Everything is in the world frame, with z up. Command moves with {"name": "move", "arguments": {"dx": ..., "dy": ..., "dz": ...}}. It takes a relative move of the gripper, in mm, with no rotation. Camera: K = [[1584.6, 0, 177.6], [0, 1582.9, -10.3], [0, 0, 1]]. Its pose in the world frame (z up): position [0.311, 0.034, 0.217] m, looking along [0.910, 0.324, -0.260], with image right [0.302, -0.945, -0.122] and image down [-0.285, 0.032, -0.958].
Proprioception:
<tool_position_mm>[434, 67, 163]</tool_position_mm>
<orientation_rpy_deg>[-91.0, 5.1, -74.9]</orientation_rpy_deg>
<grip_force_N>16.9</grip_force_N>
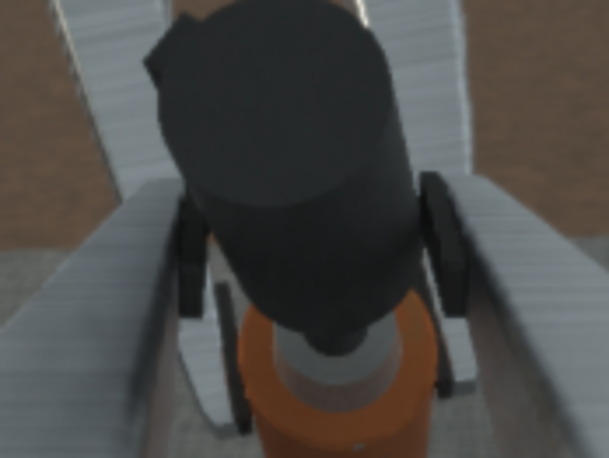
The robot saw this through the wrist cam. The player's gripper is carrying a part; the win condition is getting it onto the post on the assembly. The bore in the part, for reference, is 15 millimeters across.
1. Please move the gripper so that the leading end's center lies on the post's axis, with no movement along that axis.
{"name": "move", "arguments": {"dx": 1, "dy": 0, "dz": 1}}
